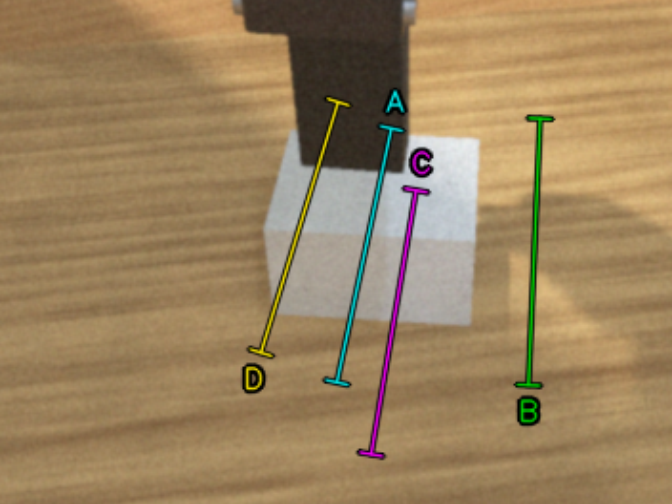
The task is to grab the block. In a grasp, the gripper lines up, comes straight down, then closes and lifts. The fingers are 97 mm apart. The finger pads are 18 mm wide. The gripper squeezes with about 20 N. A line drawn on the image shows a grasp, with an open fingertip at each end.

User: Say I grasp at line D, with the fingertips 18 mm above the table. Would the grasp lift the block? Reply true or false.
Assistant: true
